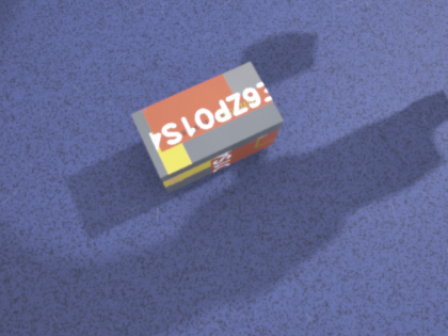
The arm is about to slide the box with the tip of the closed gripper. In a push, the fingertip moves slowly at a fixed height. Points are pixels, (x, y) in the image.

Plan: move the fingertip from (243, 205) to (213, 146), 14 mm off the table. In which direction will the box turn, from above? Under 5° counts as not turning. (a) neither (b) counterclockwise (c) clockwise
a
